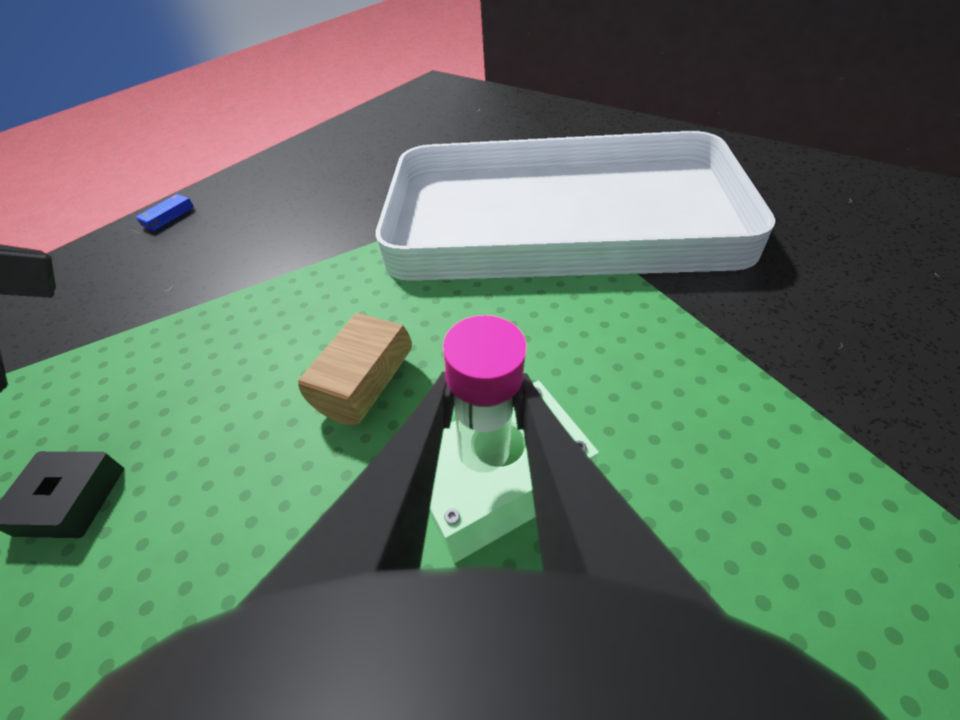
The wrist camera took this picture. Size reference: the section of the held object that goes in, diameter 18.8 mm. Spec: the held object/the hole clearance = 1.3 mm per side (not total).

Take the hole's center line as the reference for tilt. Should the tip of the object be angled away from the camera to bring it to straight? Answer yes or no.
no
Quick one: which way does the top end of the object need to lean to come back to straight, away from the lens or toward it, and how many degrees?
Away from the lens, 3°
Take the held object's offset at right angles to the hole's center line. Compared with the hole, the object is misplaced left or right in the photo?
Left
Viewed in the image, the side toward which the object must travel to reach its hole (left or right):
Right
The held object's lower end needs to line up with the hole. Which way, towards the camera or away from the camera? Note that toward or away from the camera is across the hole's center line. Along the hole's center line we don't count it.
Away
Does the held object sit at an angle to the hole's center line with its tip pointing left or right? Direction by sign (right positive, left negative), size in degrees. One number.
-4
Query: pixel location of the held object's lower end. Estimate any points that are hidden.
[483, 450]
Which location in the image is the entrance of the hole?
[499, 442]
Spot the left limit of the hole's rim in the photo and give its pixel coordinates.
[473, 445]
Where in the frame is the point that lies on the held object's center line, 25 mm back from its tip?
[483, 412]
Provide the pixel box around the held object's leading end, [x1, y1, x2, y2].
[460, 430, 506, 471]
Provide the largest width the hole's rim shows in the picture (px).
52
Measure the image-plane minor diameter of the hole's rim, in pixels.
44
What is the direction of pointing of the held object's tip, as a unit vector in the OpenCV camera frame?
[-0.01, 0.63, 0.78]
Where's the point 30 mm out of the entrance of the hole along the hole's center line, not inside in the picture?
[495, 398]
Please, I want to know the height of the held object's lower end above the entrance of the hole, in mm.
17.8
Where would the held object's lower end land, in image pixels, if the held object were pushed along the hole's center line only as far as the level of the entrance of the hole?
[486, 474]
